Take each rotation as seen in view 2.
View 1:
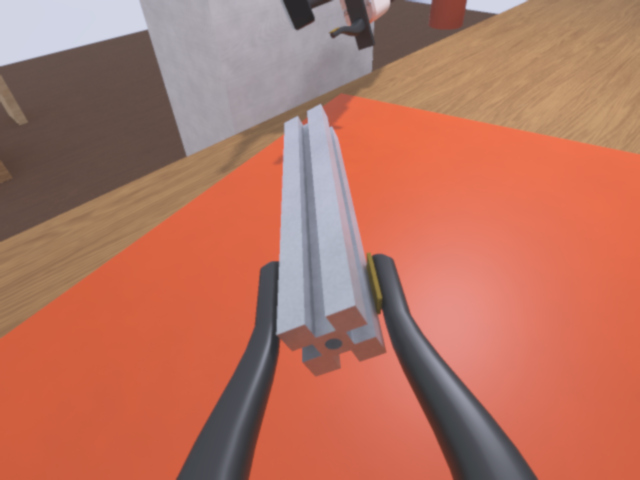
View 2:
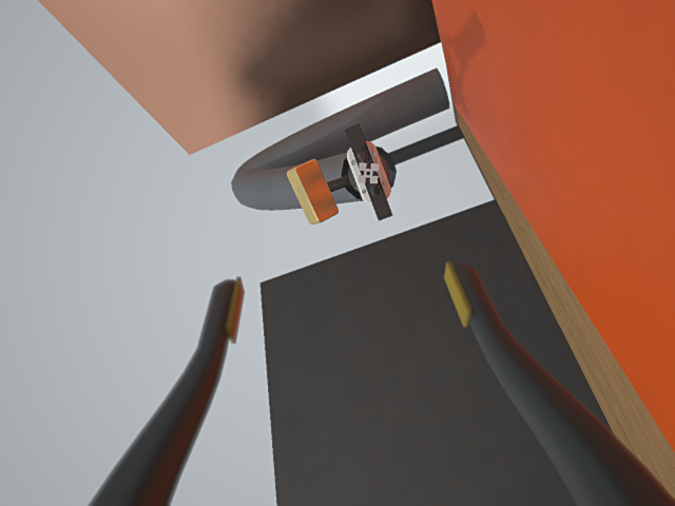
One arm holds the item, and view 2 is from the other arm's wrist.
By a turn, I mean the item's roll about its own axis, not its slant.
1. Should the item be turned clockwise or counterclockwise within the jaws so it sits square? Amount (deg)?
Counterclockwise, 24.0°
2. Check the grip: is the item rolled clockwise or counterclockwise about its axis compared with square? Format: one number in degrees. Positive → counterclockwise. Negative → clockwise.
-24.0
